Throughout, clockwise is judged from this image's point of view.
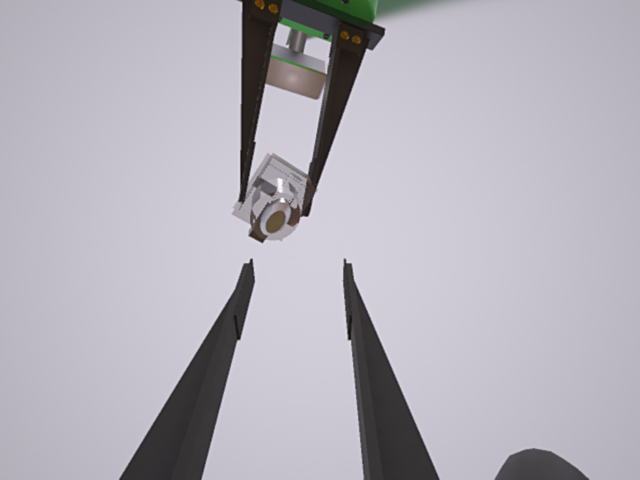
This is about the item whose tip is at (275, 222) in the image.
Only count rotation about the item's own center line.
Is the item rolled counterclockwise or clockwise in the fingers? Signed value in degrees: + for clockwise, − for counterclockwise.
18
